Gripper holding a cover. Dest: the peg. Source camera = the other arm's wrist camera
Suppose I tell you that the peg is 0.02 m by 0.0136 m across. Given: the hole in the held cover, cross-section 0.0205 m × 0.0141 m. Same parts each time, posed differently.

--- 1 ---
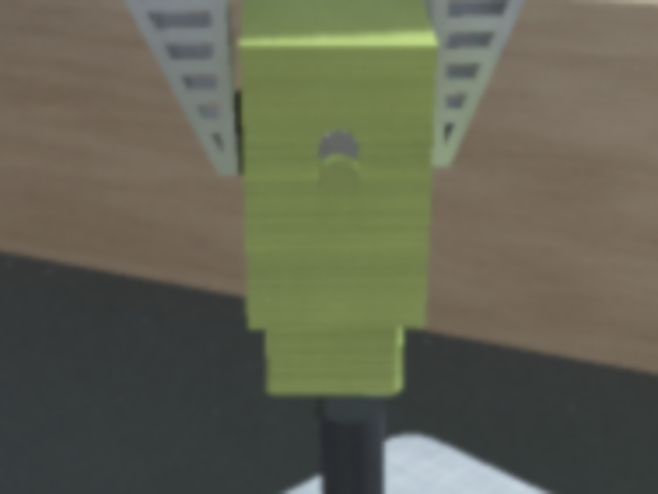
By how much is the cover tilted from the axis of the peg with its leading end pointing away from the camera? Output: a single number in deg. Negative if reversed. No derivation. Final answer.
1.6

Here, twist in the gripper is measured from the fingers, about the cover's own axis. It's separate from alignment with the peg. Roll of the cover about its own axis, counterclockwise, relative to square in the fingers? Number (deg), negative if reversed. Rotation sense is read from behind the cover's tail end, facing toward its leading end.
0.0

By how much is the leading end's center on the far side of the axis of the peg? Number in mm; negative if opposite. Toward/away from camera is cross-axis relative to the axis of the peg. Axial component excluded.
-3.7

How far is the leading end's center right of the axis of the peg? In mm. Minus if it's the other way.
-3.4
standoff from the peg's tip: 12.2 mm

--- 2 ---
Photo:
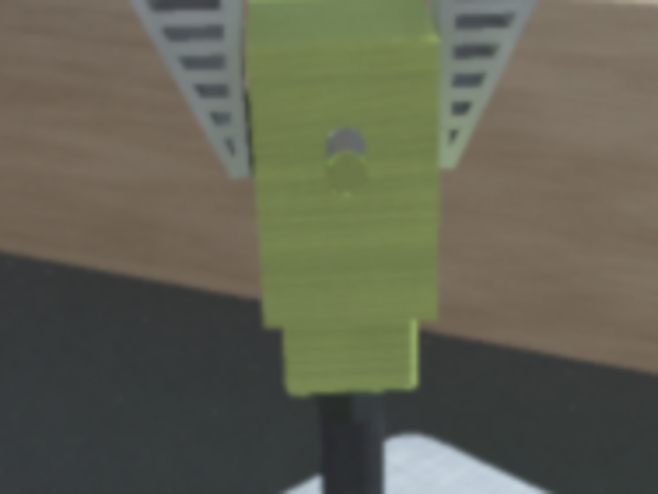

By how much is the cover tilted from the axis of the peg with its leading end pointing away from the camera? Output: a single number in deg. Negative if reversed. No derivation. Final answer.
0.0

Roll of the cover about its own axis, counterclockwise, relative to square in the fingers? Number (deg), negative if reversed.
0.0

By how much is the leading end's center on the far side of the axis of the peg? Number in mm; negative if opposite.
0.0

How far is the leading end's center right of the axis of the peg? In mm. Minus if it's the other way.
0.0
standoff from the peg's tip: 10.2 mm

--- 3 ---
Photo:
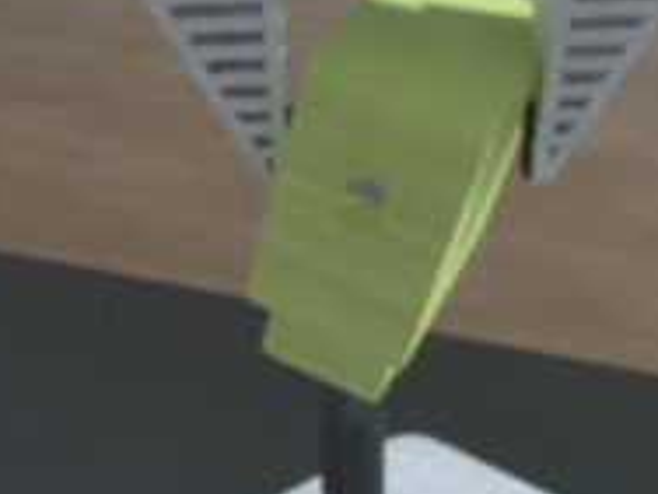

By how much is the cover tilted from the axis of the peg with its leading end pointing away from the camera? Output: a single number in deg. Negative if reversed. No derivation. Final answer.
18.0

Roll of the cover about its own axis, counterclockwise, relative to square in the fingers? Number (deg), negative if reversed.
-25.5

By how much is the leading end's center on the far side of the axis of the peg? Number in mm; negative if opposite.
2.3

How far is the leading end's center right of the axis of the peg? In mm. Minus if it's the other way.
-0.2
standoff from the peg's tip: 14.4 mm
